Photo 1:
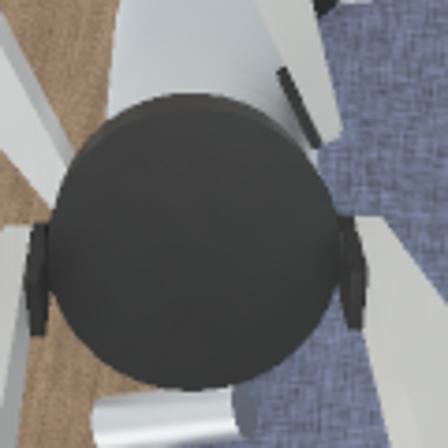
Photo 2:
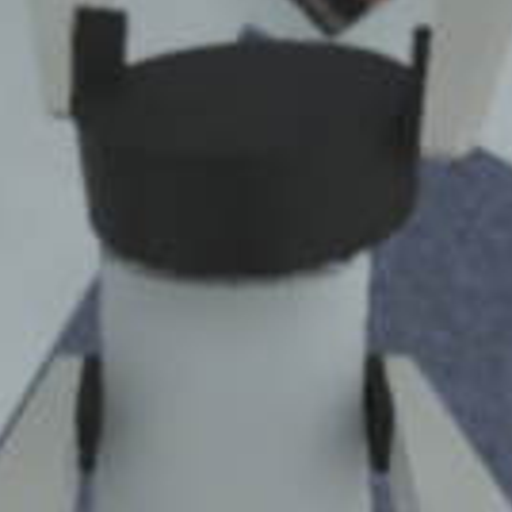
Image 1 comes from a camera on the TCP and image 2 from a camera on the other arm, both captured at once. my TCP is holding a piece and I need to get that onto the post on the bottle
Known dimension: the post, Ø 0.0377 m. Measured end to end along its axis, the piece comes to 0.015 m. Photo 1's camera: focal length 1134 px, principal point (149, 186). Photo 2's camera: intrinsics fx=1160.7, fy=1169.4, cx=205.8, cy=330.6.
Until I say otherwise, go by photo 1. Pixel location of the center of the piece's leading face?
(190, 227)
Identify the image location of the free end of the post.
(223, 244)
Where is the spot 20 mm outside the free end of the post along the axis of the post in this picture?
(231, 303)
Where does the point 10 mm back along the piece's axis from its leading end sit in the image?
(192, 244)
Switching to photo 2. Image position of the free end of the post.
(233, 238)
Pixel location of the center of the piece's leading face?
(251, 201)
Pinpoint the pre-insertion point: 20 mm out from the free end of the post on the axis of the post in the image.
(235, 93)
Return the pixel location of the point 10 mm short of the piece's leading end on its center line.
(246, 127)
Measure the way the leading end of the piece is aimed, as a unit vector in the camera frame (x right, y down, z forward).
[0.08, 0.86, 0.50]
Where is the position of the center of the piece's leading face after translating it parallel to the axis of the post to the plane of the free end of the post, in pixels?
(251, 257)
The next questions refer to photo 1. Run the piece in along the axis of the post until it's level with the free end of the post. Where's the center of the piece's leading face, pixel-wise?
(188, 206)
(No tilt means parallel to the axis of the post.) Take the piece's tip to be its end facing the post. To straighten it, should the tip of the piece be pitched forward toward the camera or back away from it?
The tip should be pitched forward toward the camera.
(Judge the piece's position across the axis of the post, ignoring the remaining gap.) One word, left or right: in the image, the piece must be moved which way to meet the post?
right
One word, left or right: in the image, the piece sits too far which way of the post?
left
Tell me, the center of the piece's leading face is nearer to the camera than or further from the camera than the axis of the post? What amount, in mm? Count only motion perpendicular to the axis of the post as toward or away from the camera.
Nearer, 7 mm
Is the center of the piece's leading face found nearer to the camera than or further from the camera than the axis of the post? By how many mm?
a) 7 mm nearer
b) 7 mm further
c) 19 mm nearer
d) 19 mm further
a
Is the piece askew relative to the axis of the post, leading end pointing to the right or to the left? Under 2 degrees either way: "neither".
neither
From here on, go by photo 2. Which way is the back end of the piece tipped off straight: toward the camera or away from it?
The back end is tipped toward the camera.
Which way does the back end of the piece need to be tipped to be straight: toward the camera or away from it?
The back end needs to be tipped away from the camera.
